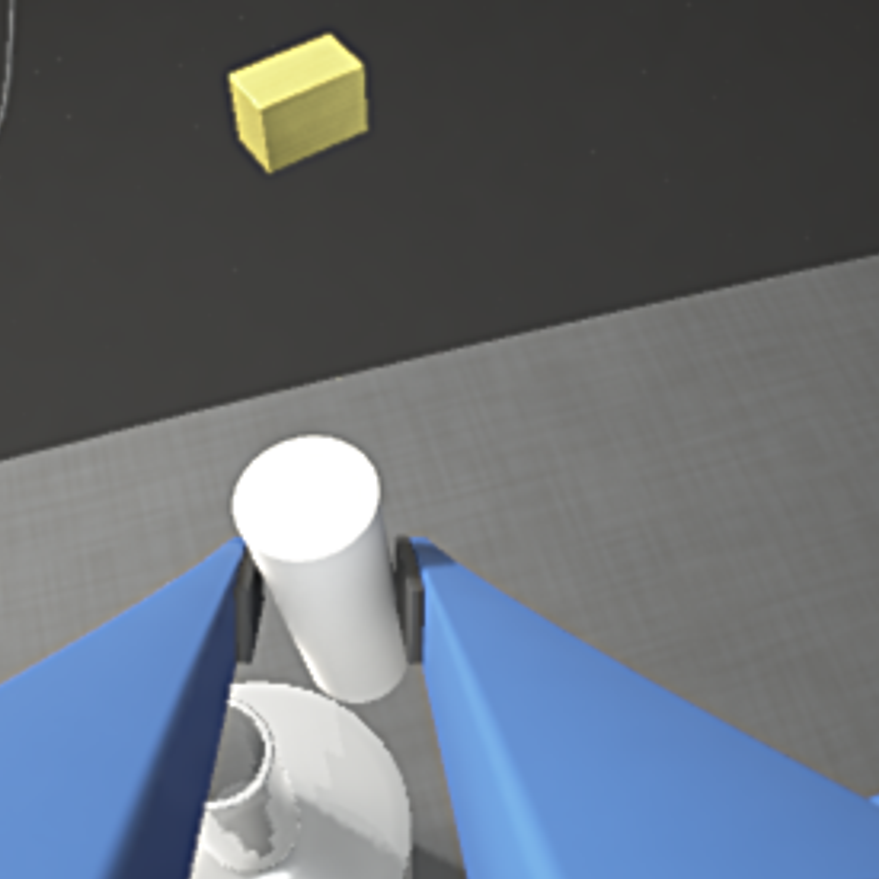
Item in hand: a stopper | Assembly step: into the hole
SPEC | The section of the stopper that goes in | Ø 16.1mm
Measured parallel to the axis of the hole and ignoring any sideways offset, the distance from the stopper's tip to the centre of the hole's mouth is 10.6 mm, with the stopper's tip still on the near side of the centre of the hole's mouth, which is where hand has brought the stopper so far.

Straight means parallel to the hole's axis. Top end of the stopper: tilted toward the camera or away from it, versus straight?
Away
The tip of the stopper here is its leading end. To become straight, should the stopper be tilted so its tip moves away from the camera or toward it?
It should be tilted so its tip moves away from the camera.
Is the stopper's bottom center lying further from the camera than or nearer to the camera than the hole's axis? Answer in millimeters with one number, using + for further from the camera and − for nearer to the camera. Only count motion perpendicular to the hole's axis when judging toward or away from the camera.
4
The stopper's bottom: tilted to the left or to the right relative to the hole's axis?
right
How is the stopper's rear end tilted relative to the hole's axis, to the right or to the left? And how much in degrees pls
5 degrees left
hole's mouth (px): (212,751)
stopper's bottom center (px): (359,658)
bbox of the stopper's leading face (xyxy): [311, 615, 407, 702]
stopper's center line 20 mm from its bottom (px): (337,593)
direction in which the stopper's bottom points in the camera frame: [0.17, 0.57, 0.80]
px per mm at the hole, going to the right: 6.4
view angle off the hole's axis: 20 degrees
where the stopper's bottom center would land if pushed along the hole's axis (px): (362,683)
